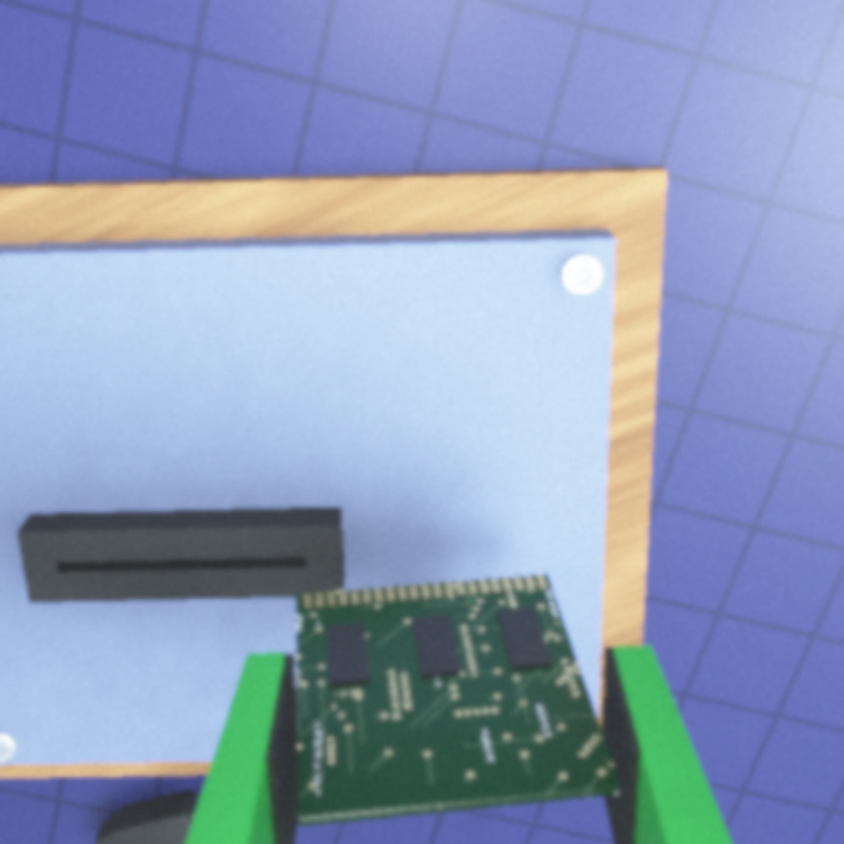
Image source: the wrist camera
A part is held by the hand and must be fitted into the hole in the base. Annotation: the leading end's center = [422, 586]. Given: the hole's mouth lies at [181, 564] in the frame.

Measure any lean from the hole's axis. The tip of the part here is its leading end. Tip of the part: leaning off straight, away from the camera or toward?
Toward
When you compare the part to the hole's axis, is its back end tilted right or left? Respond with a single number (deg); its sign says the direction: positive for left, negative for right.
-7
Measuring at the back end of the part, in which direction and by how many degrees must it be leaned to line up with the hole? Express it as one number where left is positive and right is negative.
+7°
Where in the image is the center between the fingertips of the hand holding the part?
[449, 715]
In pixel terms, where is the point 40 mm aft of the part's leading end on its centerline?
[454, 765]
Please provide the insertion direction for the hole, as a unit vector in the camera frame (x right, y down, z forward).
[0.01, -0.35, 0.94]
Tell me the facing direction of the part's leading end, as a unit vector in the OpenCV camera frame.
[-0.10, -0.44, 0.89]
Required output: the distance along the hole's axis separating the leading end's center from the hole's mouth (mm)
5.0 mm
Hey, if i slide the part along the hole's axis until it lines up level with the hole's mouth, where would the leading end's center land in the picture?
[422, 571]
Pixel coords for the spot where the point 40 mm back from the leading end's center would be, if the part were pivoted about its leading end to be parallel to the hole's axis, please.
[422, 743]
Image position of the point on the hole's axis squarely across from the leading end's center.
[175, 580]
